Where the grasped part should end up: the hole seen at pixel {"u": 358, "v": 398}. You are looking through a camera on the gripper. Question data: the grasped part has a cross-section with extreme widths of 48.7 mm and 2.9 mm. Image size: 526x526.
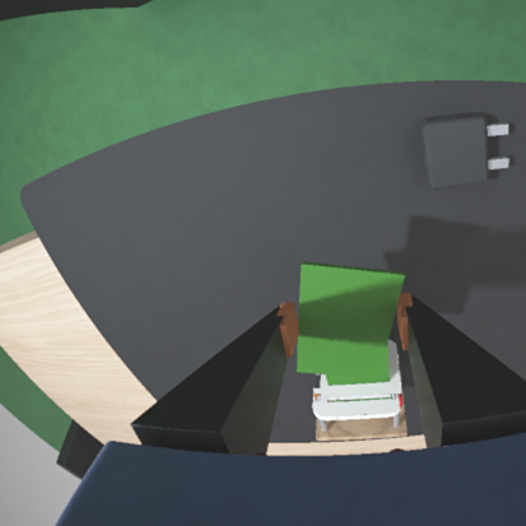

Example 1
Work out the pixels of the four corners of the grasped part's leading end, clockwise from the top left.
(297, 368), (377, 374), (377, 378), (297, 372)
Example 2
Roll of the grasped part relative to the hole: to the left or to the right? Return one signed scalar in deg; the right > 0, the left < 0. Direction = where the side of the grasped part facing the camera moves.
0
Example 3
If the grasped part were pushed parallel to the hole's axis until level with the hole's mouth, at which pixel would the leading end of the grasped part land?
(348, 421)
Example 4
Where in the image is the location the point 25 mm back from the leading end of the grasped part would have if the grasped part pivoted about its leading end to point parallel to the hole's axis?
(331, 347)
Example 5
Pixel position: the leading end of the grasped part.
(337, 373)
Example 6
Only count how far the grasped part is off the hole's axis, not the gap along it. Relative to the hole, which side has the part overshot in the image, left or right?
Left
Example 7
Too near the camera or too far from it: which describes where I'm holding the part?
Too near the camera.
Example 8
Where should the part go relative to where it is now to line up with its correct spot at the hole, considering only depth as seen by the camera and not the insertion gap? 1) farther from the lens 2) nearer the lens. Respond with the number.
1
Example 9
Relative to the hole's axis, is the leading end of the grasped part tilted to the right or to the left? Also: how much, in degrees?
14 degrees left
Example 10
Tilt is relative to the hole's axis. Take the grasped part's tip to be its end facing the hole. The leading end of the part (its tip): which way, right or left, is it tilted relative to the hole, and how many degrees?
Left, 14°
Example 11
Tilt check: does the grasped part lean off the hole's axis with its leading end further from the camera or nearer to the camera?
Nearer
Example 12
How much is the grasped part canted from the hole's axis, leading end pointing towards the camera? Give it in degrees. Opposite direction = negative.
3
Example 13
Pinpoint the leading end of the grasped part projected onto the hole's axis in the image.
(350, 348)
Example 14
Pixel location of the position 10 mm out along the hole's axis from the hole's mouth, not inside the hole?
(357, 391)
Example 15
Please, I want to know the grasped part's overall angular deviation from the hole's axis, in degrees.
14
